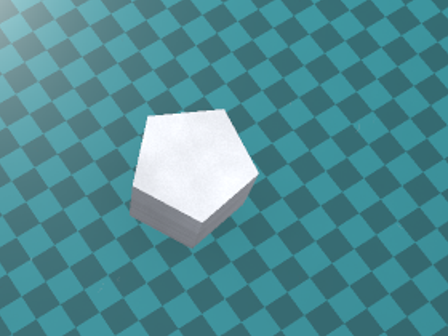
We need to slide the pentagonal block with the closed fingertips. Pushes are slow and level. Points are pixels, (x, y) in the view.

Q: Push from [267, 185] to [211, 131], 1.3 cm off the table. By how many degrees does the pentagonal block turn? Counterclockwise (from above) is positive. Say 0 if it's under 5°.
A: 41
